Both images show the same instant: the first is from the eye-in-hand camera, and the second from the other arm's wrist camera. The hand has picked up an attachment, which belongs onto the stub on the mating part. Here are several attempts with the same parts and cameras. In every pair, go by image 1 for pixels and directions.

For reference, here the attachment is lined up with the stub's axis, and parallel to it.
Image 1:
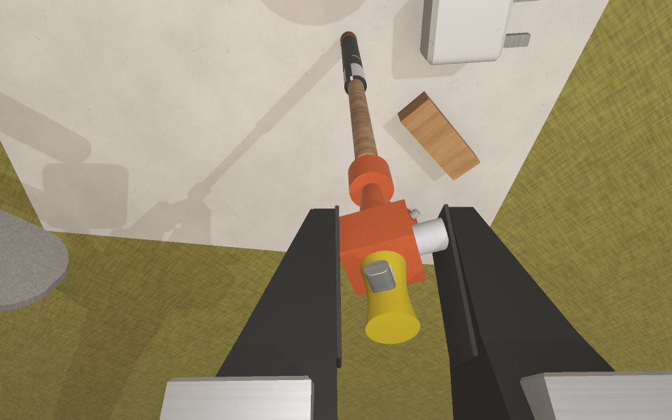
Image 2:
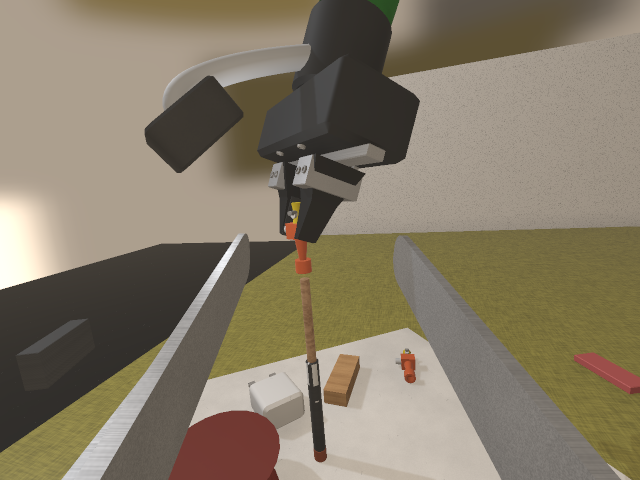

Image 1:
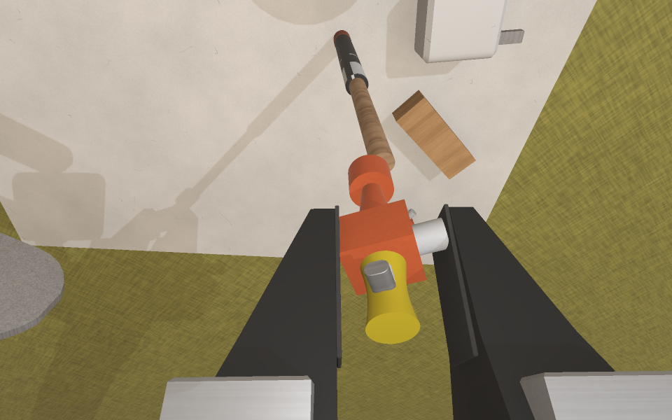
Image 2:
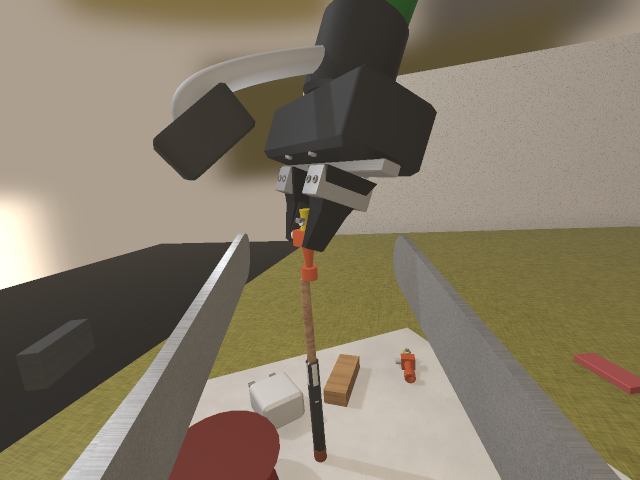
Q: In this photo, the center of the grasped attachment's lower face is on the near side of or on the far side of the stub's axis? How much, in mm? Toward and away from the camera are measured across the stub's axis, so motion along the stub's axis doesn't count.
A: 1 mm to the far side
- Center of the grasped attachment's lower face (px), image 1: [368, 172]
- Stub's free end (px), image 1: [382, 163]
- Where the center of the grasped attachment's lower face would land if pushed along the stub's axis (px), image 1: [368, 171]
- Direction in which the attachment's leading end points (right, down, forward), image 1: [-0.01, -0.62, 0.79]

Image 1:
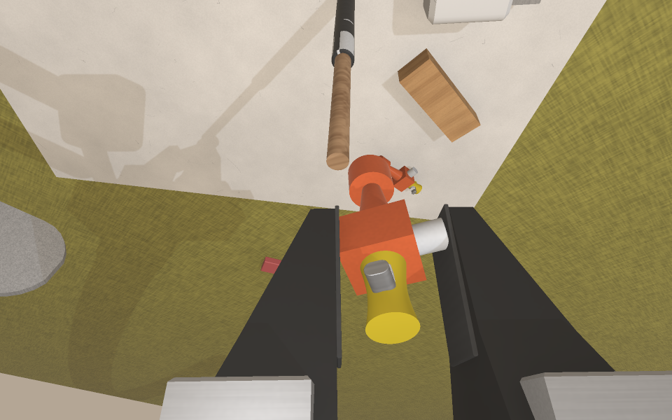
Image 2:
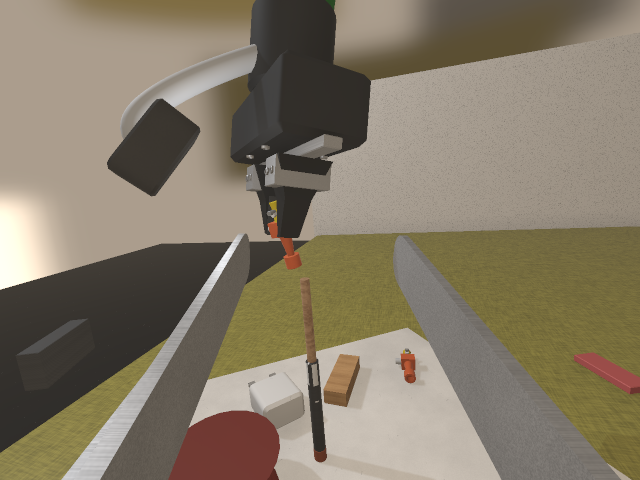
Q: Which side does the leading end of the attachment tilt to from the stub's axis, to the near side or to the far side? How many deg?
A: 11 deg to the far side
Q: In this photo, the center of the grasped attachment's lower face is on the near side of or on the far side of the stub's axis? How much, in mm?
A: 3 mm to the near side
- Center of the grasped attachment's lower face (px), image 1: [368, 172]
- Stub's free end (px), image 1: [337, 161]
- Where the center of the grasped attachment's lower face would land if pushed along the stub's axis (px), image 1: [368, 154]
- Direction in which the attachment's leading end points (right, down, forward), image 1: [-0.01, -0.62, 0.79]
